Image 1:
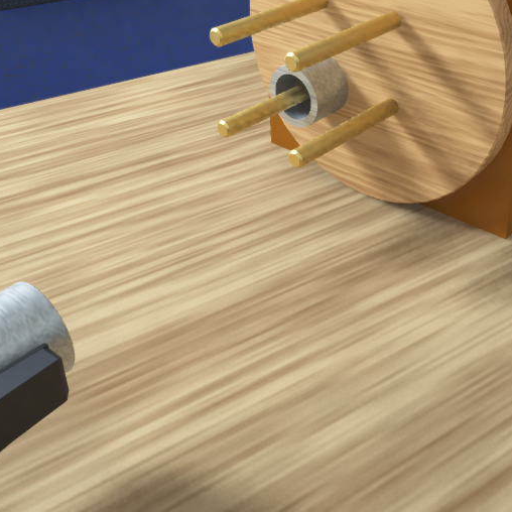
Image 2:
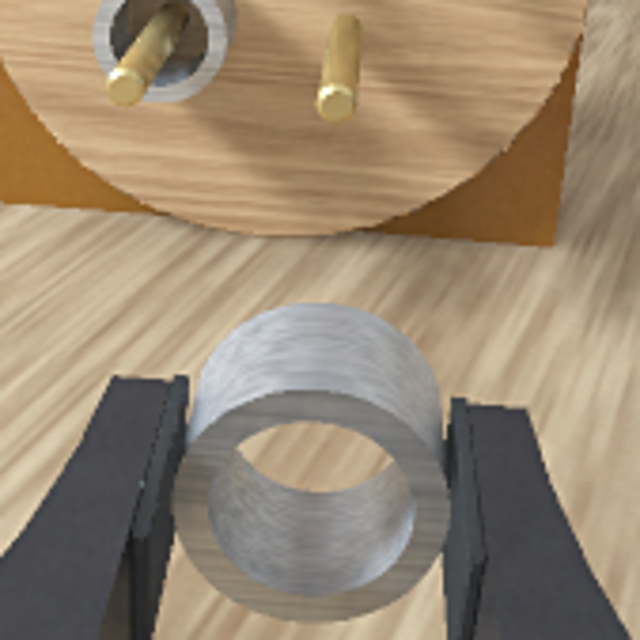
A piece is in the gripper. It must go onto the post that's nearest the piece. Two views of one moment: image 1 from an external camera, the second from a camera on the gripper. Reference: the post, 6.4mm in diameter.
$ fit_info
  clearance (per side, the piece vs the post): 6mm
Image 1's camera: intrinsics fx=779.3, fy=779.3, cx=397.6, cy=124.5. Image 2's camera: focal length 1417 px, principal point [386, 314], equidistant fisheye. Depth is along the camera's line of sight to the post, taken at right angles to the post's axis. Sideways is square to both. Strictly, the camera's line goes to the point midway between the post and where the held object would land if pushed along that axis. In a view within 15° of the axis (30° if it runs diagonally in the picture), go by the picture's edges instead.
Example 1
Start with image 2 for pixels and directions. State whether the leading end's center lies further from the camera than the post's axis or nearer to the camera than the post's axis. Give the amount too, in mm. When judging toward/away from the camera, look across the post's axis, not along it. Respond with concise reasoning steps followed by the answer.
Image 2: leading end at [318, 413], post at [336, 105]
Image 1: leading end at [44, 326], post at [294, 160]
Let g be the gap along the axis, d the offset away from image 2's camera, and s the offset to the right in image 2
s ≈ 2.1 mm
In image 2 it looks 30.6 mm out along the axis: 0.28 g + 0.96 d - 0.02 s = 30.6
In image 1 it looks 71.6 mm out along the axis: 0.78 g + 0.41 d - 0.47 s = 71.6
Solving: g = 90.1 mm, d = 5.6 mm
So: 5.6 mm further
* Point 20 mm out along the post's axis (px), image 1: [248, 185]
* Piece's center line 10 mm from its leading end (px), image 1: [4, 349]
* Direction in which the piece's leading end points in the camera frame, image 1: [0.58, -0.36, 0.73]
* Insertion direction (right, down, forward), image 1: [0.59, -0.35, 0.73]
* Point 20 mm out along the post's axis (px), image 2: [331, 143]
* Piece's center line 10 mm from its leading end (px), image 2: [314, 465]
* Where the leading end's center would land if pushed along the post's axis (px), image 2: [345, 142]
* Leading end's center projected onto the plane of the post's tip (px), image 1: [298, 178]
